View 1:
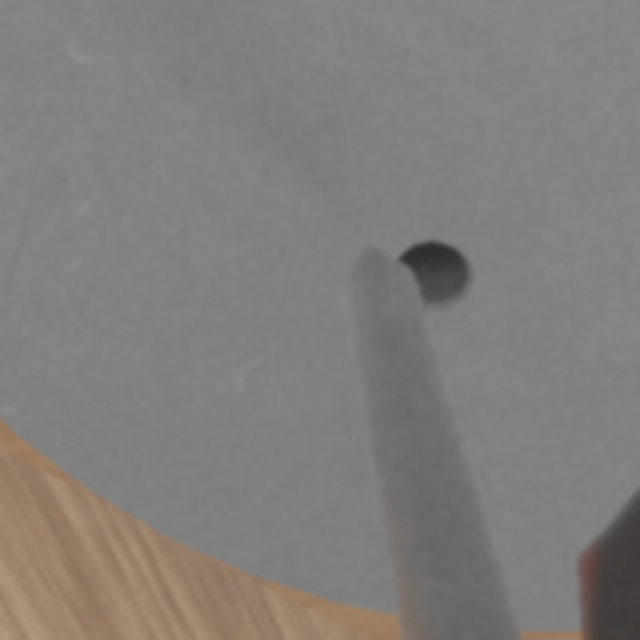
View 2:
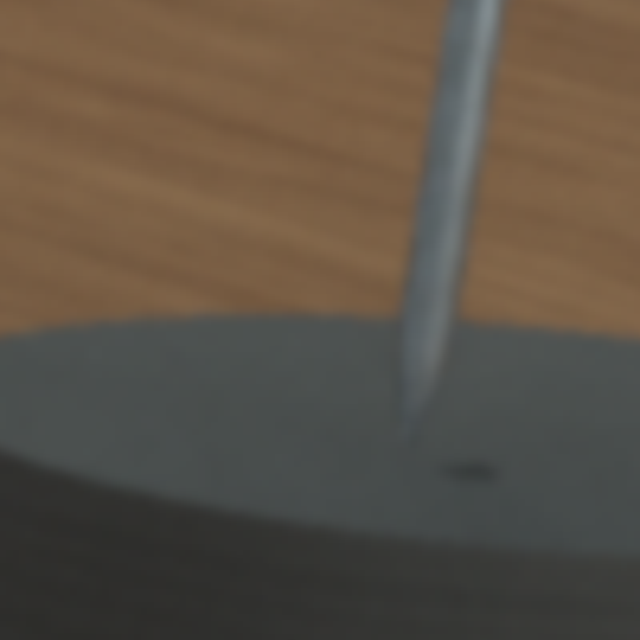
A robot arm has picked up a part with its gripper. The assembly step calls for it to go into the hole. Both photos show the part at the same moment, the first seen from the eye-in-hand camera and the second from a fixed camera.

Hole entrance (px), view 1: (431, 276)
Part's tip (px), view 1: (368, 249)
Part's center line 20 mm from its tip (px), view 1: (399, 378)
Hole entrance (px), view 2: (466, 470)
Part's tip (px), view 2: (408, 445)
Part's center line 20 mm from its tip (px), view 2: (442, 230)
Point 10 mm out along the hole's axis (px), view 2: (474, 362)
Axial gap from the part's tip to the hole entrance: 0.0015 m
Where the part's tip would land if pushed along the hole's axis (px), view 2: (407, 461)
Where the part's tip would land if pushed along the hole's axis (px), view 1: (370, 237)

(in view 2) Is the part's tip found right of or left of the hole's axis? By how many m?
0.0052 m left

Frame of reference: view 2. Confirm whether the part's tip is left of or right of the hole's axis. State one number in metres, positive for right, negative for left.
-0.0052

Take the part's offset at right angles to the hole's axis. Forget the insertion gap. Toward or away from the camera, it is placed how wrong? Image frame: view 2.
Too far away from the camera

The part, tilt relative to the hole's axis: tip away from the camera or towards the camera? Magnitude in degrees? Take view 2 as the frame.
16 degrees towards

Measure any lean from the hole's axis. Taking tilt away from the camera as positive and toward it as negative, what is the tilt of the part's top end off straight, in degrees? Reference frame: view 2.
+16°

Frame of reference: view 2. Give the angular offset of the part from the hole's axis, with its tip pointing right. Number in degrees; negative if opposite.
-5

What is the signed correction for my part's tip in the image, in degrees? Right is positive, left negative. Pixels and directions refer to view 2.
5°

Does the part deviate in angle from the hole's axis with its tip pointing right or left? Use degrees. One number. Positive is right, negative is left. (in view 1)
-8

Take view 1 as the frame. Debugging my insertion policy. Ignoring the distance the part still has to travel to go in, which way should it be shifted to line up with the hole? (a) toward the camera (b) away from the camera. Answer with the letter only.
b

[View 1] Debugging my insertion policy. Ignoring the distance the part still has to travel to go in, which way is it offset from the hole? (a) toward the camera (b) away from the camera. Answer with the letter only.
a

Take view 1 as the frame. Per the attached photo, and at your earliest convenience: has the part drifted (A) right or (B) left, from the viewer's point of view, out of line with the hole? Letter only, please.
B

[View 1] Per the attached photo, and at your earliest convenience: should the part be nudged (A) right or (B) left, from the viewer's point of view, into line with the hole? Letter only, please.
A

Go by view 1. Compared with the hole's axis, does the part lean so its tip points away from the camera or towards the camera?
Away
